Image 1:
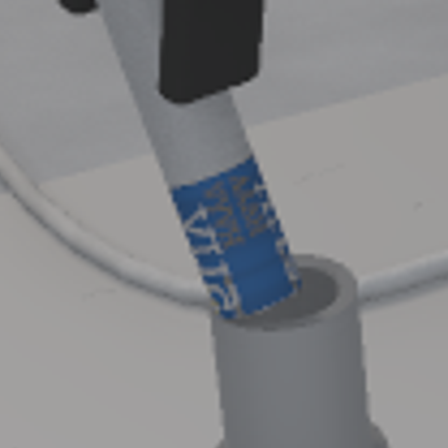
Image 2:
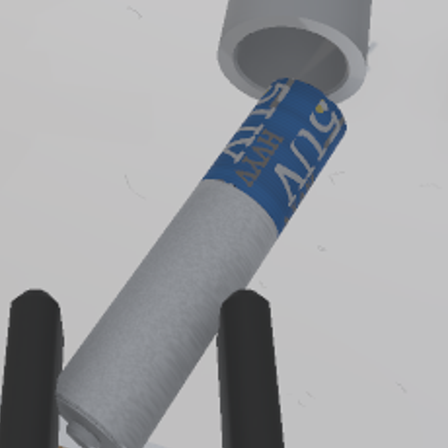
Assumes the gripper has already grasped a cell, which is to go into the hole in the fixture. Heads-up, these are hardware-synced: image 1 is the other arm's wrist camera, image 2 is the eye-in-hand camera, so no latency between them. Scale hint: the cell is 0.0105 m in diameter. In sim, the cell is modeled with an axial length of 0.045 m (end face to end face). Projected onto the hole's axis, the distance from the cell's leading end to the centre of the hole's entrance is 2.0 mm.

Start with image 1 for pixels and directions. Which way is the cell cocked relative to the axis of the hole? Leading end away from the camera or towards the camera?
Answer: Towards
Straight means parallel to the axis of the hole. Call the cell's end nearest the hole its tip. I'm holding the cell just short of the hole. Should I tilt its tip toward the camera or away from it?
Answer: Away from the camera.
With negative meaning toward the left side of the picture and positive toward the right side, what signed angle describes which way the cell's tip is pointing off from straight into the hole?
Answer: +14.5°
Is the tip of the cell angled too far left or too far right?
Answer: Too far right
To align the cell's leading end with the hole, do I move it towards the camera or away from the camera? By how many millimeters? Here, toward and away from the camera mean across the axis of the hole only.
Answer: 5 mm away
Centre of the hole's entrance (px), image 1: (282,291)
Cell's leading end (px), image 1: (260,301)
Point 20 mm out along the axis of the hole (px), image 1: (266,138)
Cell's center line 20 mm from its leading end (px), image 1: (199,140)
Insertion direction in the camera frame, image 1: [0.08, 0.92, 0.38]
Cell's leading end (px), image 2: (308,107)
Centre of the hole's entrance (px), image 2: (290,65)
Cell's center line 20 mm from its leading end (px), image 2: (219,236)
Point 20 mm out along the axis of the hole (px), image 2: (268,214)
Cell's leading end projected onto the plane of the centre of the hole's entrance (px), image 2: (310,94)
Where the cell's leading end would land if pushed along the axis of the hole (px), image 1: (262,316)
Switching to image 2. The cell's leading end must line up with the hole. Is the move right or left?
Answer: Left
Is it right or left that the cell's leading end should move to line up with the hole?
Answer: Left
